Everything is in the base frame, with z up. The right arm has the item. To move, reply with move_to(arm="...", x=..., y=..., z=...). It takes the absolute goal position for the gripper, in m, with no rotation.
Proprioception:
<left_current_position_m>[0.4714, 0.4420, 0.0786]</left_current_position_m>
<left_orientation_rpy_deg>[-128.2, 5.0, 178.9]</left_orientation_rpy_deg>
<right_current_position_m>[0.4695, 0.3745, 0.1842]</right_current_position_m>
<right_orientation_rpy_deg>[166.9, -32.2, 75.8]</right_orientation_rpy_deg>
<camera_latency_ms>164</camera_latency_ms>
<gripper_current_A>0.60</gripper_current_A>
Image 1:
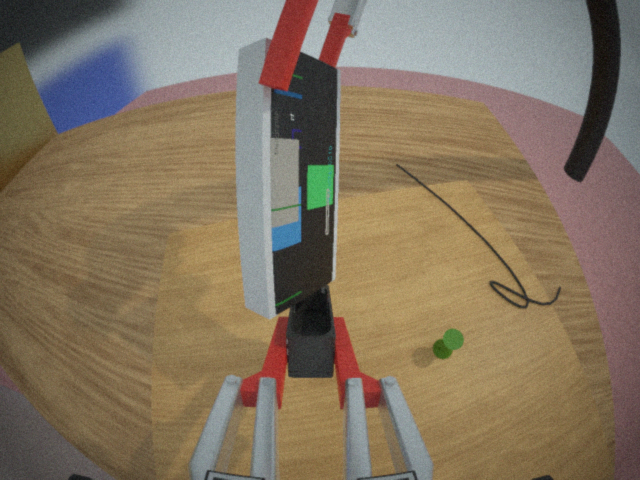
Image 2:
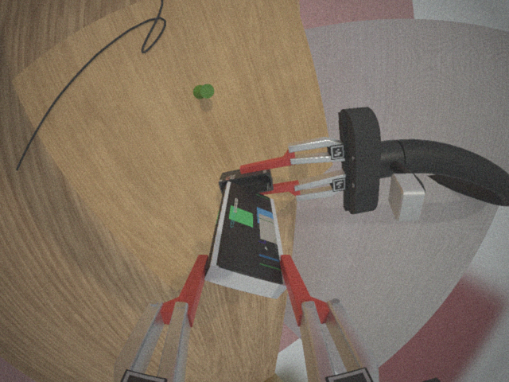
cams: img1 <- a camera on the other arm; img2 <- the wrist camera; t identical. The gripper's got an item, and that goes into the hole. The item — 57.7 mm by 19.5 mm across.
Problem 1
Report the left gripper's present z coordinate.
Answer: 0.0786
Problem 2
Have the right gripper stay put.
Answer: move_to(arm="right", x=0.4695, y=0.3745, z=0.1842)
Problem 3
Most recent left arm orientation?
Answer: [-128.2, 5.0, 178.9]
